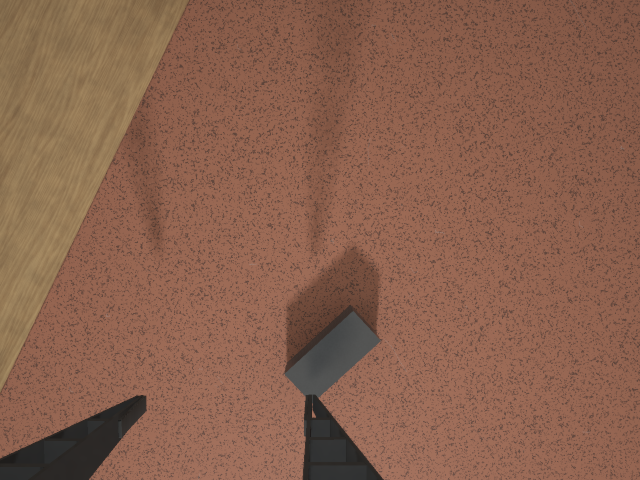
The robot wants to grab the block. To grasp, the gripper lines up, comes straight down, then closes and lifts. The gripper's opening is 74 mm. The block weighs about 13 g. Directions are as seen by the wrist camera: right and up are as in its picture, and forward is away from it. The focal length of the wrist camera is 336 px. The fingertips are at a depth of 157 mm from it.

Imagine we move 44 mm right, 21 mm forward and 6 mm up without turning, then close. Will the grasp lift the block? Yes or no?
Yes

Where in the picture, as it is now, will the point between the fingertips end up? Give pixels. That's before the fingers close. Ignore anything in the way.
(320, 371)

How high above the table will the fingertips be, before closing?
10 mm
